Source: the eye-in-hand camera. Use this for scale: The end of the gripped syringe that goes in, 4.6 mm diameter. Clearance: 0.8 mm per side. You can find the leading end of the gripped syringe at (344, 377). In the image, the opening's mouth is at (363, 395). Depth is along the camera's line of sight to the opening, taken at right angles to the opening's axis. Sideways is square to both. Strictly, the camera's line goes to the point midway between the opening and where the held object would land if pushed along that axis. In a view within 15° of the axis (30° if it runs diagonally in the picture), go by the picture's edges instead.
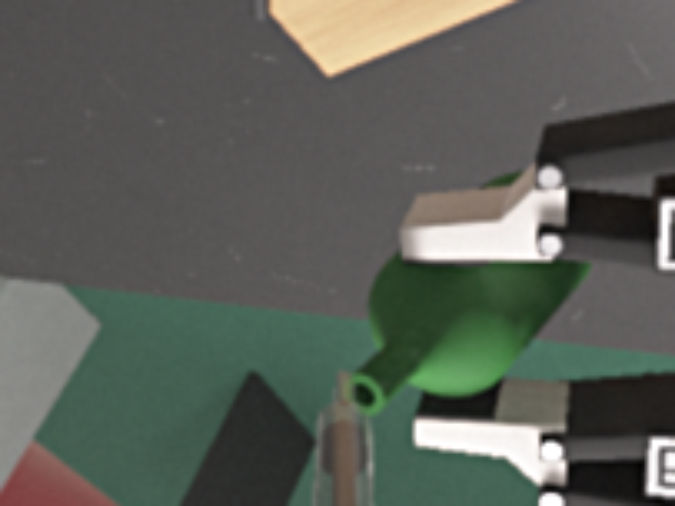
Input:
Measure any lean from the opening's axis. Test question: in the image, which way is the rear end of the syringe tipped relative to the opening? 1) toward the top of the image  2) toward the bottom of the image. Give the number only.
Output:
2
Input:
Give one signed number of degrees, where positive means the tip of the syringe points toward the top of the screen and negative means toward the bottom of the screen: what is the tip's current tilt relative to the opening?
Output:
21.0
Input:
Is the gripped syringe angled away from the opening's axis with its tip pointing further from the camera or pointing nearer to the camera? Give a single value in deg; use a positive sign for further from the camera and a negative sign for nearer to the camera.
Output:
23.6
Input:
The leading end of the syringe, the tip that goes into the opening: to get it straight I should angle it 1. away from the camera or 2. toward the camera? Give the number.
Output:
2
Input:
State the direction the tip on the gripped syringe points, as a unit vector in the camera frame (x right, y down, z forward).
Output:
[-0.02, -0.42, 0.91]
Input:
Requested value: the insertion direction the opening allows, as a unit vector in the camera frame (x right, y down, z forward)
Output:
[0.50, -0.42, 0.76]
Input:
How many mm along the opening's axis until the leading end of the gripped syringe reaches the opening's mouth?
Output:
2 mm
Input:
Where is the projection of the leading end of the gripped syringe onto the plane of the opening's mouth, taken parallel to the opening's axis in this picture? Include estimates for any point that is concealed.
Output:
(348, 374)
